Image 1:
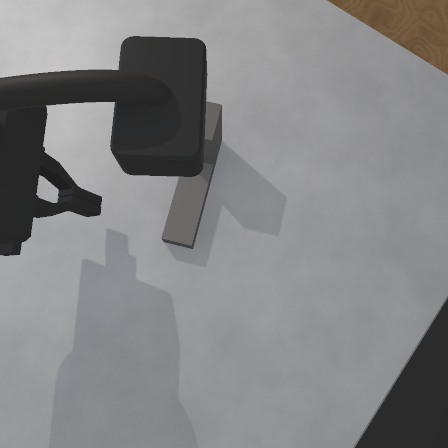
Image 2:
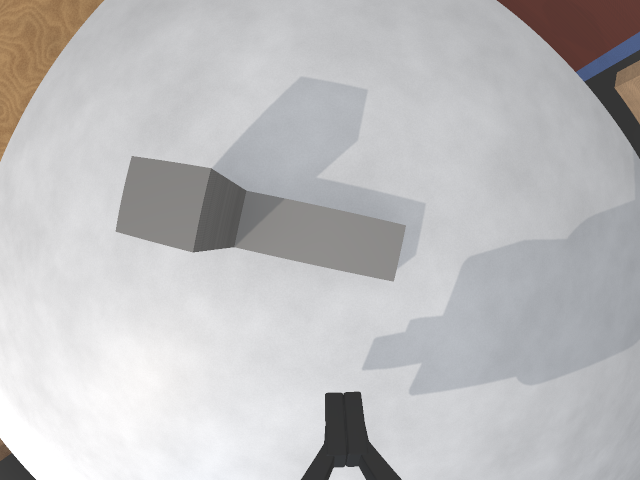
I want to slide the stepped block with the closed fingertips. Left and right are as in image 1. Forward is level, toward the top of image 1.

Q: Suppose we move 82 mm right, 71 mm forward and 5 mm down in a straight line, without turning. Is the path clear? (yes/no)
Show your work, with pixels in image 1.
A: Path of the gripper's tip: (94, 207) to (194, 132)
Height above the table: 24 mm to 19 mm
After 89 mm, a finger hits the stepped block at (184, 151).
Answer: no
